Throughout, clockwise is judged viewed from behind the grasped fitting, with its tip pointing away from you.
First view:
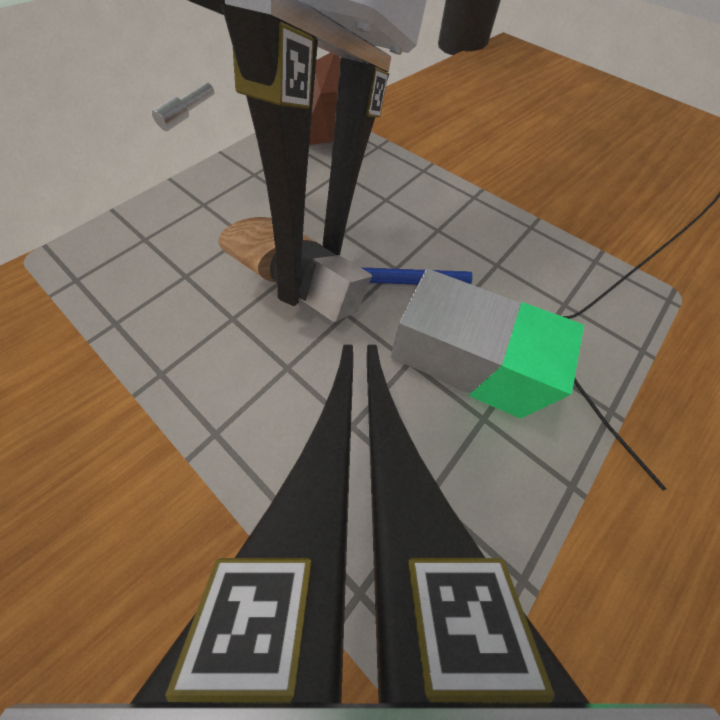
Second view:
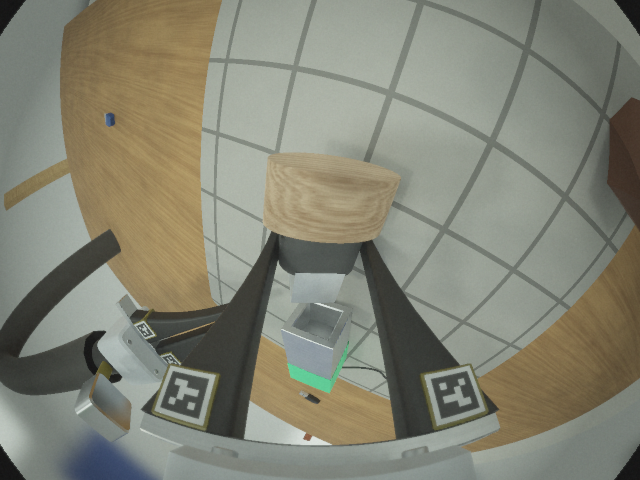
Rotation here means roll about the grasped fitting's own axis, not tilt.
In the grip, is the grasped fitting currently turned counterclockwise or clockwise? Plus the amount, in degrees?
Counterclockwise, 9°
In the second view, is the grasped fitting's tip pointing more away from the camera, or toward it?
Away
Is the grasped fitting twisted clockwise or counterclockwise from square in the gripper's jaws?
Counterclockwise
